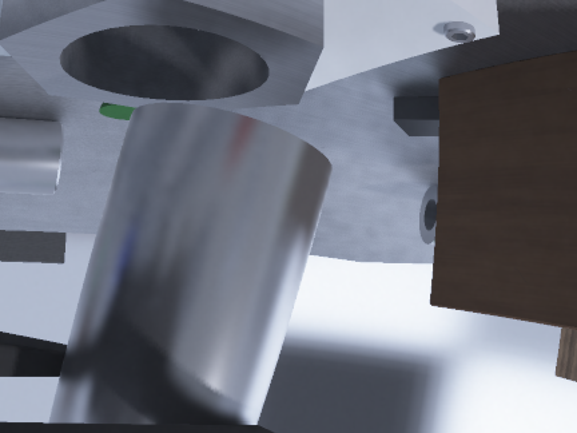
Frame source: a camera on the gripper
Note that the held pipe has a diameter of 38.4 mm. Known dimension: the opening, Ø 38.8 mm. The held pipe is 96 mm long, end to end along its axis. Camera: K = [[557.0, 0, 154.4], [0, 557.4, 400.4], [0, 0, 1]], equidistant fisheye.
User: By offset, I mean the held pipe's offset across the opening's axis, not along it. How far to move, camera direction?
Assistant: 2.0 mm toward the camera.
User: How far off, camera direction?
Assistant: 2.0 mm too far from the camera.
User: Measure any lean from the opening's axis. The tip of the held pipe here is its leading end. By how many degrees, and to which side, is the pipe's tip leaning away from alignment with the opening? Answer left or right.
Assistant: 11.7 degrees, right
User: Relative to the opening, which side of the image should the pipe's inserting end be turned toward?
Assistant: Left
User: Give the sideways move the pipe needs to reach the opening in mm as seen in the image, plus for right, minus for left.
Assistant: -13.3 mm
